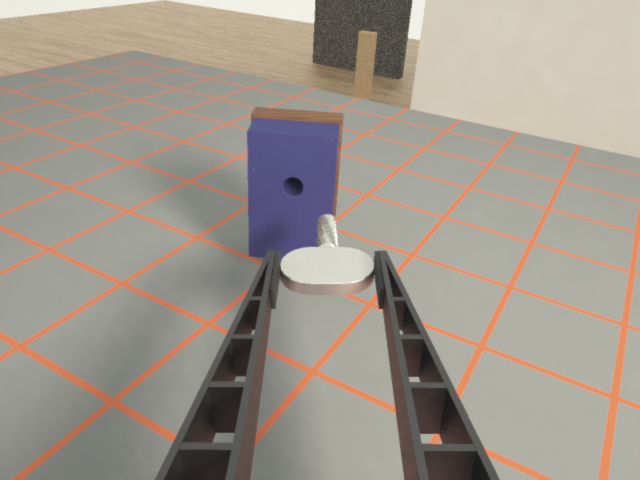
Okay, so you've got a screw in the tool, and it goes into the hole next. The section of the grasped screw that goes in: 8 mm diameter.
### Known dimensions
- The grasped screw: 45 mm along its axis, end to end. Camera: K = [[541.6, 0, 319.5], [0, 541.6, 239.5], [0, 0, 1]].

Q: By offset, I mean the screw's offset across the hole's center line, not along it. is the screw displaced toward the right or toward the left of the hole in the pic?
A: toward the right
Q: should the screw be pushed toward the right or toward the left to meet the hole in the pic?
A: toward the left
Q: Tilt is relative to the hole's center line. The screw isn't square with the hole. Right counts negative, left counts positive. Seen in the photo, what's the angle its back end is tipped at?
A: -3°
